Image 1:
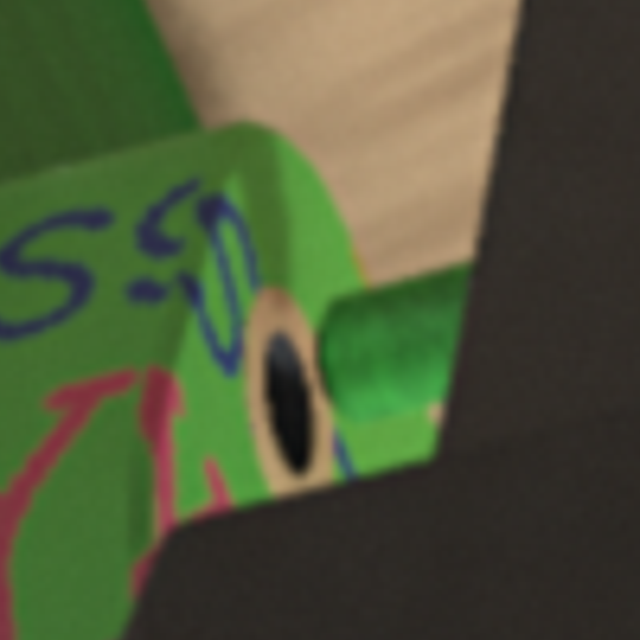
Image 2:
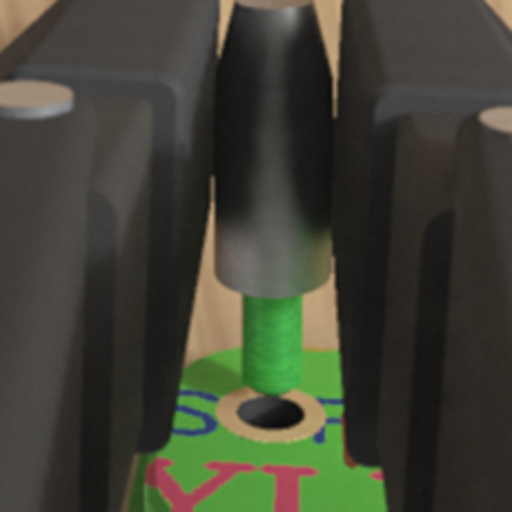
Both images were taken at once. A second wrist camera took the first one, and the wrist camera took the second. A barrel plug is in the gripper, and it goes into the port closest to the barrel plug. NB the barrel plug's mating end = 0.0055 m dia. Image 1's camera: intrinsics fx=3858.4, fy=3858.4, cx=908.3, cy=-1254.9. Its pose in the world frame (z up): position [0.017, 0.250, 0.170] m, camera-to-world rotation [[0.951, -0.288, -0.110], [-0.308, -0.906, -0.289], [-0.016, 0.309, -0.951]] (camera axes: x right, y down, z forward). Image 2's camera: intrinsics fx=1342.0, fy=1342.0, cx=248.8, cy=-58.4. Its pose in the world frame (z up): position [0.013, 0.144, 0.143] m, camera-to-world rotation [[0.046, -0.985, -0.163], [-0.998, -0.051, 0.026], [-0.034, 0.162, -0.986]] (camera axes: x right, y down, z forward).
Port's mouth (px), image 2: (270, 413)
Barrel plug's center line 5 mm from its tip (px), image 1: (435, 336)
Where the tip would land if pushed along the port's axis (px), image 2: (270, 403)
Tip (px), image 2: (271, 385)
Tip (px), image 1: (331, 365)
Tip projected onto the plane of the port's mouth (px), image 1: (295, 374)
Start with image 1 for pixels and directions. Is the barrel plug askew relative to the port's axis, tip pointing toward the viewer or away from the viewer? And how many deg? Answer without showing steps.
Away, 3°
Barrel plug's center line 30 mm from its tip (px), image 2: (273, 64)
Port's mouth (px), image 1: (289, 403)
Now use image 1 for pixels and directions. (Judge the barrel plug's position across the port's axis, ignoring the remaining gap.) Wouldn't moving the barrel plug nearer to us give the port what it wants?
Yes
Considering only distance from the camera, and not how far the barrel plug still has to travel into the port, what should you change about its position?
Move it closer to the camera
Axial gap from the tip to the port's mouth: 2 mm
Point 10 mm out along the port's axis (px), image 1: (503, 348)
